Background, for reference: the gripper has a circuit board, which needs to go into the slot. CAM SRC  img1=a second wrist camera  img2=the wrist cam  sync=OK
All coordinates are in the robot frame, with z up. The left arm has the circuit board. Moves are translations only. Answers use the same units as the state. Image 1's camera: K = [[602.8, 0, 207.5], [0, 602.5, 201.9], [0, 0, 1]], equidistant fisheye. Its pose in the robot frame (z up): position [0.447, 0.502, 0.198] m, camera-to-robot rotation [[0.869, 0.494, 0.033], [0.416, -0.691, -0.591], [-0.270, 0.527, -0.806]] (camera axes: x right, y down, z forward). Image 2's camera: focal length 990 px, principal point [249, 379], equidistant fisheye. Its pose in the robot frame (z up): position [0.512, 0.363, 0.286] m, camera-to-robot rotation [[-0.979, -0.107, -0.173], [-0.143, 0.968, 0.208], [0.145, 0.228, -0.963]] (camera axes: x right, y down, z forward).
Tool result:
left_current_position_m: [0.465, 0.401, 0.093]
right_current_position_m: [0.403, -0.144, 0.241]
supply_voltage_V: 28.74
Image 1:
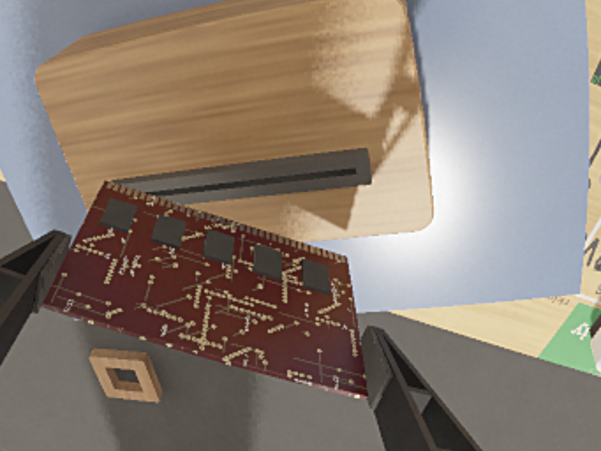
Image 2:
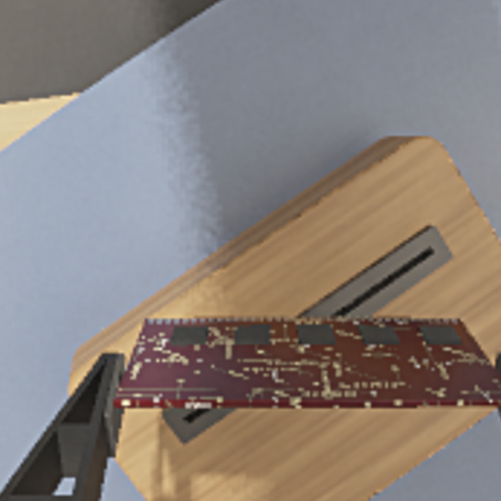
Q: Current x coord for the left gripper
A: 0.465

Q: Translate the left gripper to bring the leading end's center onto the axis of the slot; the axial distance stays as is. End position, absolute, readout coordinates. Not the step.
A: [0.461, 0.406, 0.093]
